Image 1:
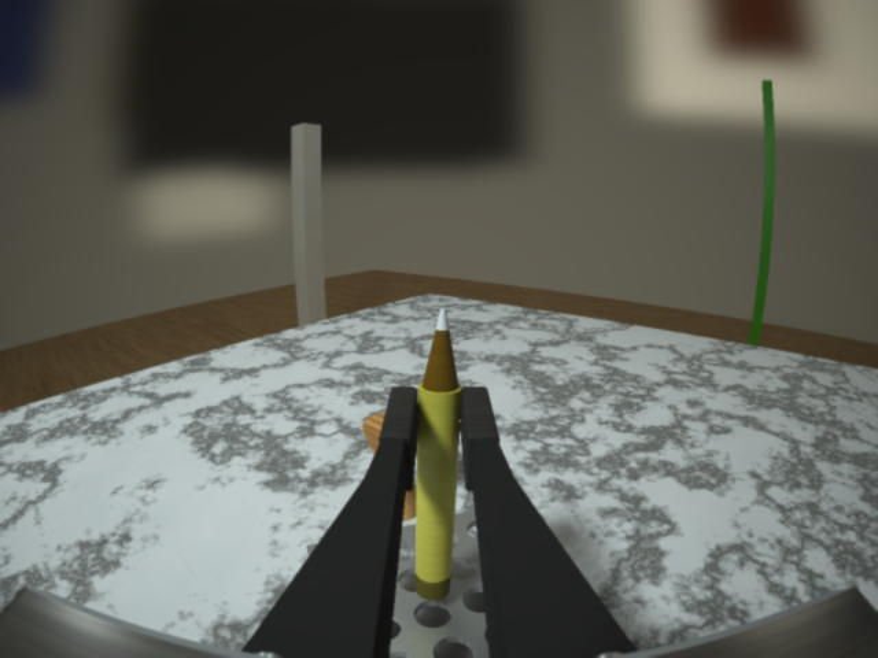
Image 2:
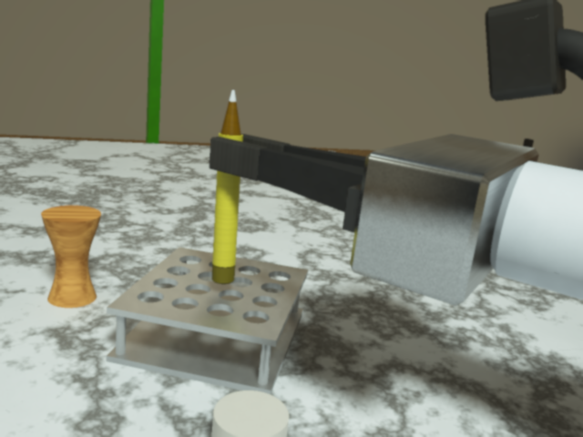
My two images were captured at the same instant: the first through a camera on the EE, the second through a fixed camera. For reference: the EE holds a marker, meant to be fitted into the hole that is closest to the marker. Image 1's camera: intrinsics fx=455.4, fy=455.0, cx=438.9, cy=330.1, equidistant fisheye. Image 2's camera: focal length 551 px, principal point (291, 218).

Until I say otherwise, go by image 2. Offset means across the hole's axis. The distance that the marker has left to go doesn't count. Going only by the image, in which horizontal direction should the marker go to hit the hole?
Rightward
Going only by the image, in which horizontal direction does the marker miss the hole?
Leftward
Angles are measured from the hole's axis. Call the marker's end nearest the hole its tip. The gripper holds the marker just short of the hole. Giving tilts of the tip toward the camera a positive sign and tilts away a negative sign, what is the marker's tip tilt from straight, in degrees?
+3.5°
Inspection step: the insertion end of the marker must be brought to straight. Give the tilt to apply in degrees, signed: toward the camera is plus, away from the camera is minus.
-3.5°
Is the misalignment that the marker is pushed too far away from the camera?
Yes
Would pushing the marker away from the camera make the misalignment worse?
Yes
